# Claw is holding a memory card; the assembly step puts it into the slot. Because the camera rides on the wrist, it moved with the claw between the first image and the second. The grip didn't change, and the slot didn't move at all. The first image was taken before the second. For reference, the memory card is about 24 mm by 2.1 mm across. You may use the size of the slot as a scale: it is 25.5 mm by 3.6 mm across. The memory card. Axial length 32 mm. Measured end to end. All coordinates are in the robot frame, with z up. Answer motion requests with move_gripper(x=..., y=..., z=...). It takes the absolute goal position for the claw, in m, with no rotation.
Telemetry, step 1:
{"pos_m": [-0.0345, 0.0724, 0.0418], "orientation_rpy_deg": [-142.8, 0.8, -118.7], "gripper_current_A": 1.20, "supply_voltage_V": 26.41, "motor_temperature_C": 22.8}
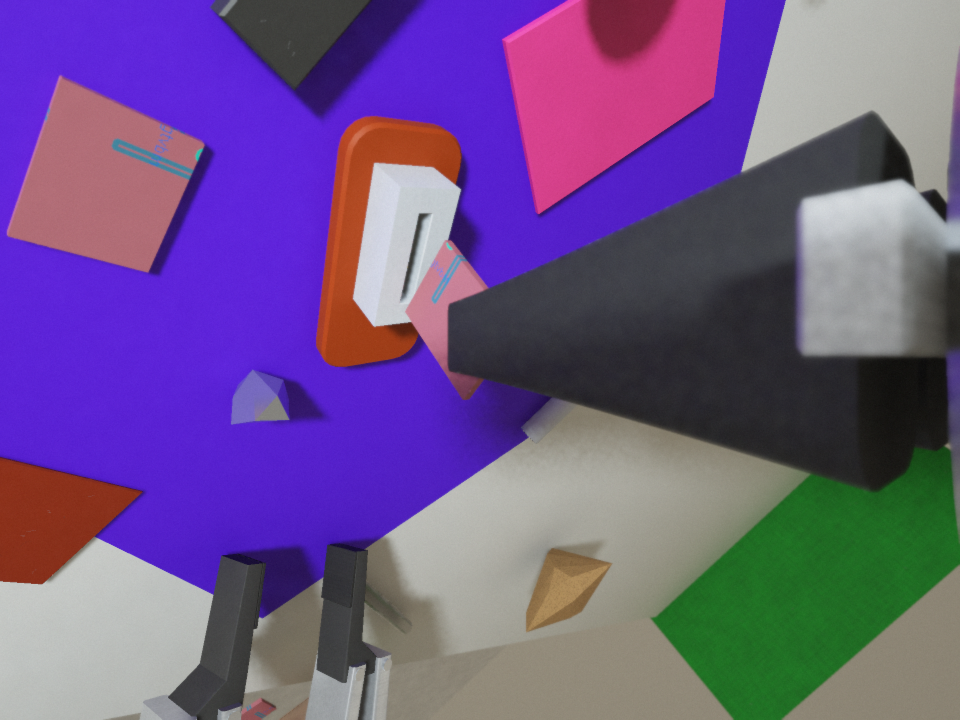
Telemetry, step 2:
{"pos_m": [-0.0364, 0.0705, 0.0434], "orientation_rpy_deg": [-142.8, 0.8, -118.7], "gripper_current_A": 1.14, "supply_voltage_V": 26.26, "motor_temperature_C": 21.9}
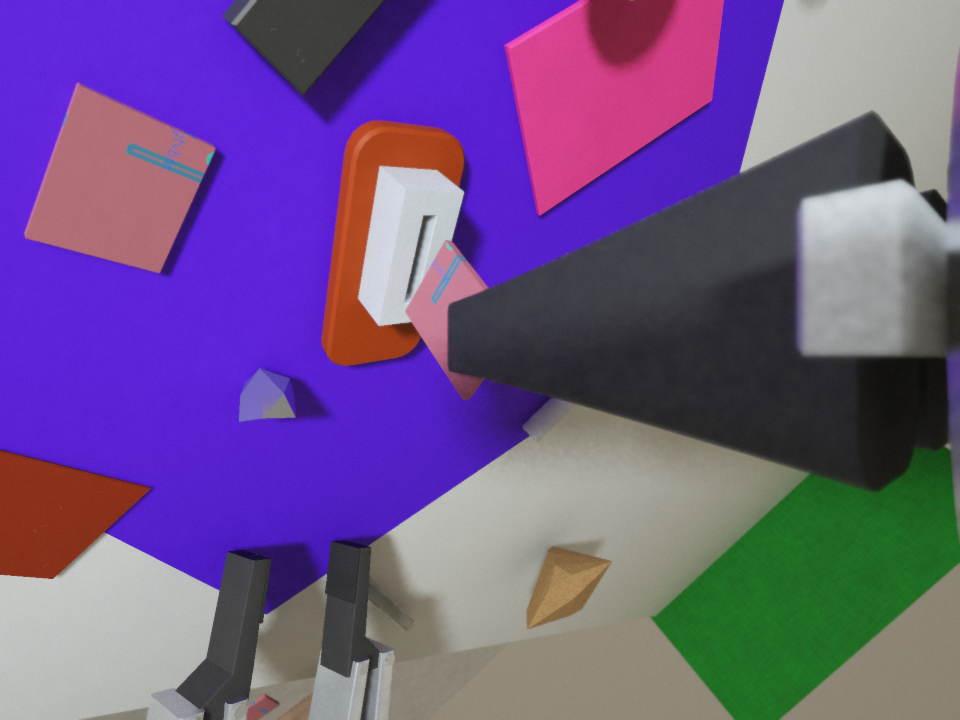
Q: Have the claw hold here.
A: move_gripper(x=-0.0364, y=0.0705, z=0.0434)
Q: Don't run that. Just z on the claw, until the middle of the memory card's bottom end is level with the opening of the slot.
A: move_gripper(x=-0.0364, y=0.0705, z=0.0397)
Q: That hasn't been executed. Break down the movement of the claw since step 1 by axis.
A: [-0.0019, -0.0019, 0.0016]
